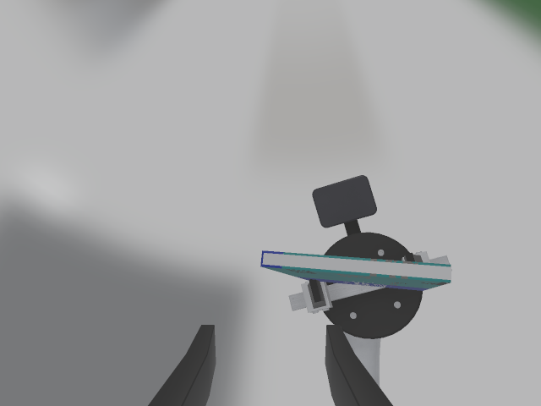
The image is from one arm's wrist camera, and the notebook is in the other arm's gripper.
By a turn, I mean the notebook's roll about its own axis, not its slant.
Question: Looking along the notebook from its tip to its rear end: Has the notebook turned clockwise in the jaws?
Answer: Yes
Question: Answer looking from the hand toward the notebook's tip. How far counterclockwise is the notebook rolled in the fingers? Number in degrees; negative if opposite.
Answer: 19.5
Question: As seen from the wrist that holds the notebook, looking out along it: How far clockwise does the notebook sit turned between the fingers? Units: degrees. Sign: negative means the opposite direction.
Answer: -19.5
